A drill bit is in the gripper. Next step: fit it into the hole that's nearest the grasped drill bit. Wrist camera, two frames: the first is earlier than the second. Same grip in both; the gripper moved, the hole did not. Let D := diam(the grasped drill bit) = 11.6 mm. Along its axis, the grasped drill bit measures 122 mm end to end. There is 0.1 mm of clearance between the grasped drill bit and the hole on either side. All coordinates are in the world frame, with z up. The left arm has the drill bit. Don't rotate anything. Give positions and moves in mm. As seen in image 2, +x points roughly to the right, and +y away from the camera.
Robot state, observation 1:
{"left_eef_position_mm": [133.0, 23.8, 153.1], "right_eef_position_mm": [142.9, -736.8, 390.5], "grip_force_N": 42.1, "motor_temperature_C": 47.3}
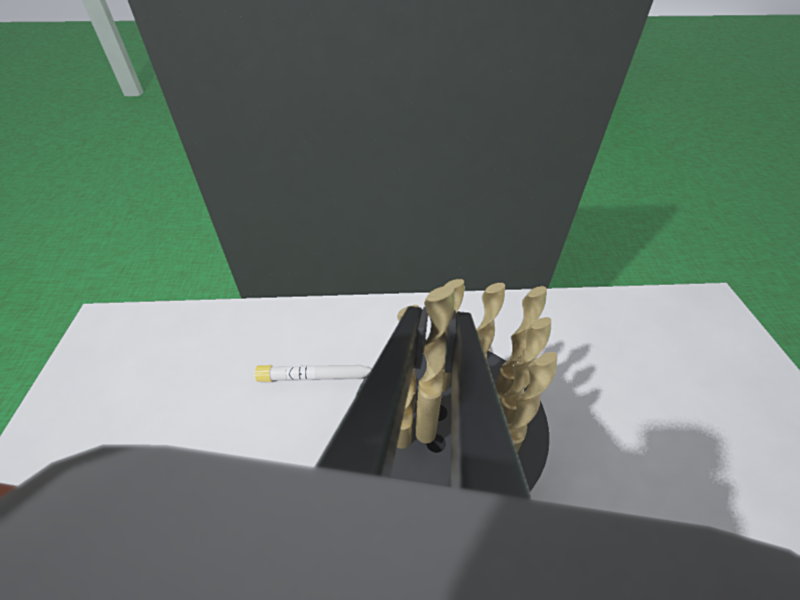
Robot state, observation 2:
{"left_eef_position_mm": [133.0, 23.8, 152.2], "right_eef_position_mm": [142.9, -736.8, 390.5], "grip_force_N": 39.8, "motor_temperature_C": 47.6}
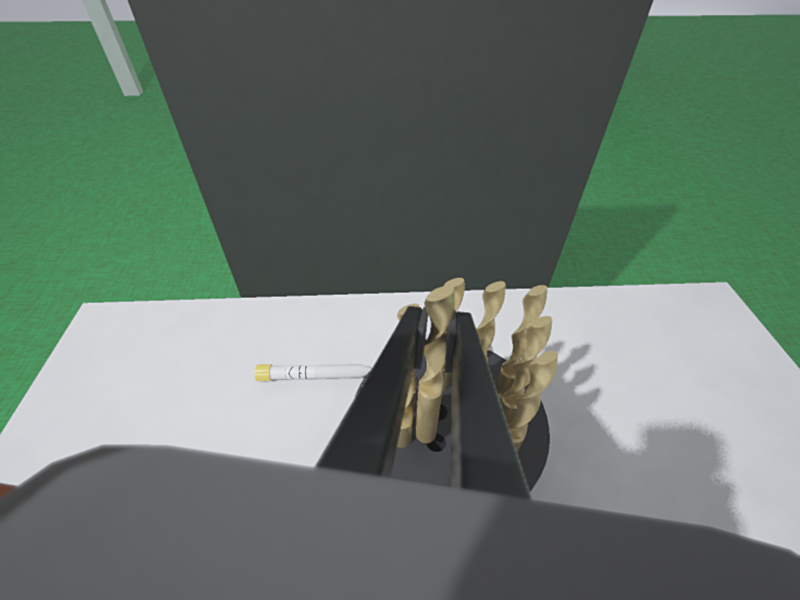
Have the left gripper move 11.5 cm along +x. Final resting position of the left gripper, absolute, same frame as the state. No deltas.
[248.0, 23.8, 152.2]
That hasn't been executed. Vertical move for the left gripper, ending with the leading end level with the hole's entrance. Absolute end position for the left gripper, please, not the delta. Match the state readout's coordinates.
[133.0, 23.8, 144.5]
